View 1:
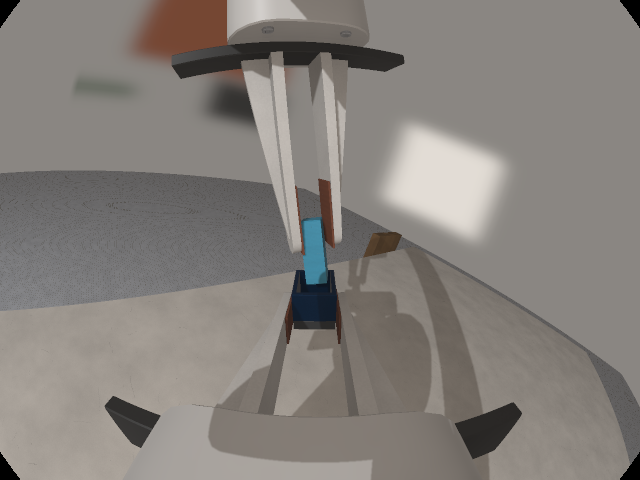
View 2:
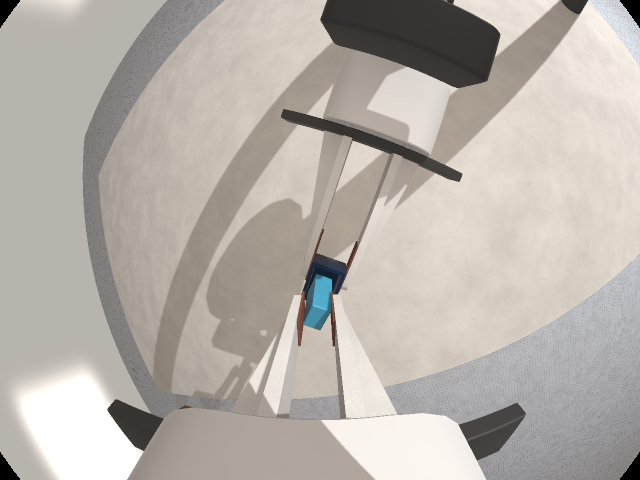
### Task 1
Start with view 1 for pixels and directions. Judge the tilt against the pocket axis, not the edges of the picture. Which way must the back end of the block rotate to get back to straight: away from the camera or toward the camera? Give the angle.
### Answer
Toward the camera, 9.4°
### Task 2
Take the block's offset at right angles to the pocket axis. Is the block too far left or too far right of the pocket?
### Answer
right
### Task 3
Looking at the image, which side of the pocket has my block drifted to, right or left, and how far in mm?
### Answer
Right, 2 mm
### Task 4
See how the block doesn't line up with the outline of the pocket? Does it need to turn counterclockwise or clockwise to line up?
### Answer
counterclockwise
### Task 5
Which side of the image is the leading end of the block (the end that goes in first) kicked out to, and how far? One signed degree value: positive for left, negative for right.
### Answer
-5.8°
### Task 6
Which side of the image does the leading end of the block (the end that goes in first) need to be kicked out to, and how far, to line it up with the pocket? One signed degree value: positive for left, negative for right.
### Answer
5.8°
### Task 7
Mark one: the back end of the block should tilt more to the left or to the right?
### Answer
right
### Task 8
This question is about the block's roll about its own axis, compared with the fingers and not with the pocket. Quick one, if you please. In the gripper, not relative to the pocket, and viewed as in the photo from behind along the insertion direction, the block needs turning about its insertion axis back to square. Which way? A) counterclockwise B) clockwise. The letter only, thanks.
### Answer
A
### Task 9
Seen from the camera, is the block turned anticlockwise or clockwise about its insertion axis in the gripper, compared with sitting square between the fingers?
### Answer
Clockwise
